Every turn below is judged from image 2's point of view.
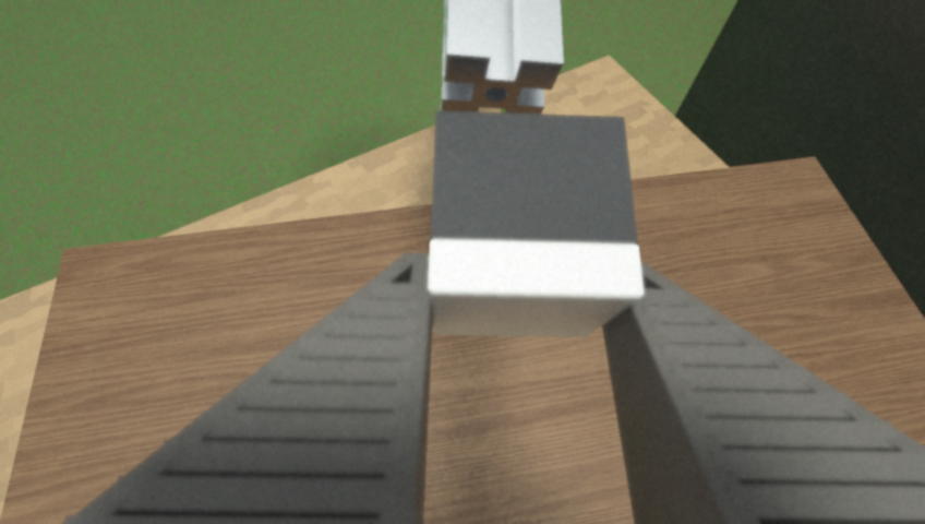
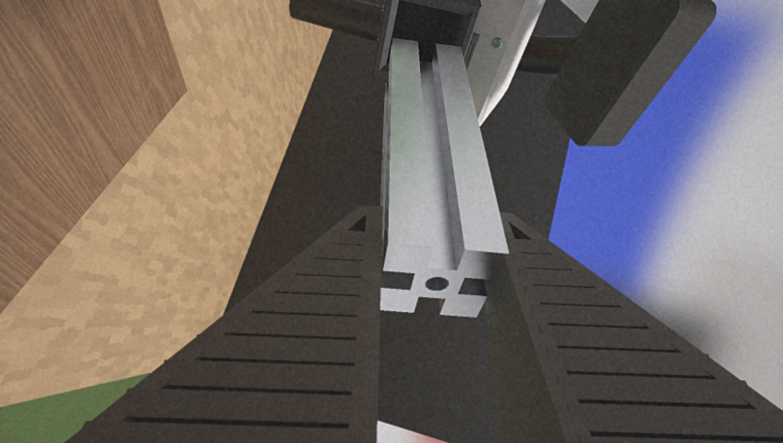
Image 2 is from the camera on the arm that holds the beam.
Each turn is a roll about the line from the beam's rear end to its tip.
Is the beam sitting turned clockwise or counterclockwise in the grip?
clockwise
